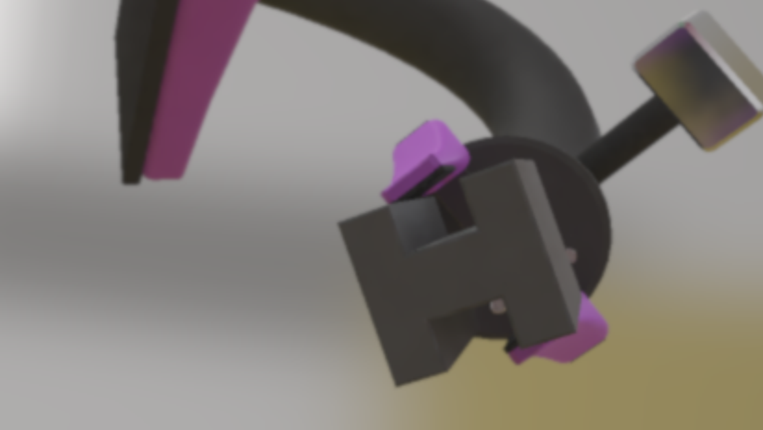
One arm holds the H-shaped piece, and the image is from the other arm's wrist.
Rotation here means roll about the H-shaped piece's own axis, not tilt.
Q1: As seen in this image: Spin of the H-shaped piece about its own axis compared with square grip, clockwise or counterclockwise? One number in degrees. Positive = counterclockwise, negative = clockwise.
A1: -18
